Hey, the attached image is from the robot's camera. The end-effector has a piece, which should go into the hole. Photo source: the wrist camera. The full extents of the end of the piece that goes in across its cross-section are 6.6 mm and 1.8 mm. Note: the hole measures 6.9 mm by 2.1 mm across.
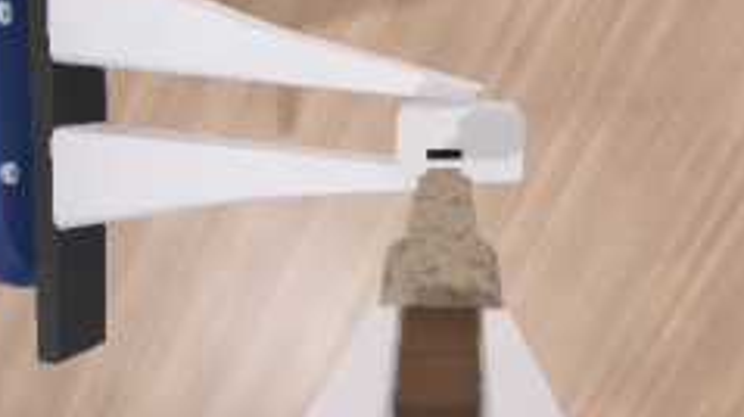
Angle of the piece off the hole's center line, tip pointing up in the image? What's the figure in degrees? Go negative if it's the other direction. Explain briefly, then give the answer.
Tip at (444, 172)
50 mm back along its center line: (441, 277)
If it were straight, that would be at (441, 213)
The difference has a component of 65.3 px down in the image
At about 6.93 px/mm, that's 65.3 / 6.93 = 9.4 mm
Its rear end leans asin(9.4 / 50) = 11° that way, so its tip points up in the image
Answer: 11
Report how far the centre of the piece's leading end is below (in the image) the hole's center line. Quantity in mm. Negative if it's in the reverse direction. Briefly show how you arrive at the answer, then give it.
Tip at (444, 172), hole at (444, 154)
Gap along the axis ≈ 8.5 mm
Pushed straight in, it lands at (444, 167)
Its miss has a component of 12.4 px down in the image
Scale that way ≈ 5.28 px/mm
Offset = 12.4 / 5.28 = 2.3 mm
Answer: 2.3
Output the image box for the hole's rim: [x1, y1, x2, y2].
[426, 148, 463, 160]
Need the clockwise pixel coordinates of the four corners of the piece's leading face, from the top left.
(426, 167), (462, 168), (462, 177), (426, 176)
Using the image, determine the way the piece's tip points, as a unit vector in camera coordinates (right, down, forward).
[0.00, -0.46, 0.89]
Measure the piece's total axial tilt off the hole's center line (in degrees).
11°
